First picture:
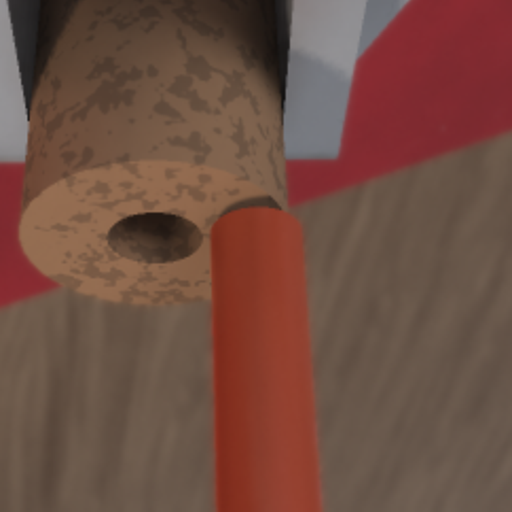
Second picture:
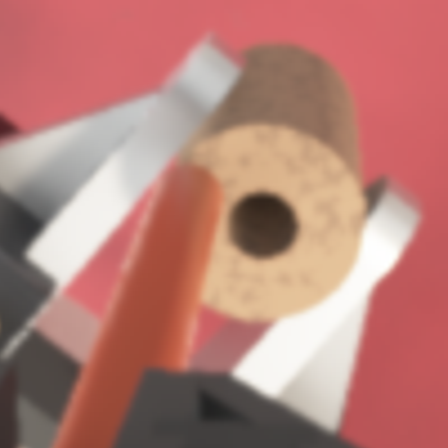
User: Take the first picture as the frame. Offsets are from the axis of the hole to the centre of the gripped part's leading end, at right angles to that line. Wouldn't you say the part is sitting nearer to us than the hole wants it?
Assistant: Yes
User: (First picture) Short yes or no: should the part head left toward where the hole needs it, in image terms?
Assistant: Yes
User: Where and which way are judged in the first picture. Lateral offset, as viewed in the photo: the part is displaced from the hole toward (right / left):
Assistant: Right
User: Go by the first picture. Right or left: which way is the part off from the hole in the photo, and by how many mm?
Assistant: Right, 7 mm
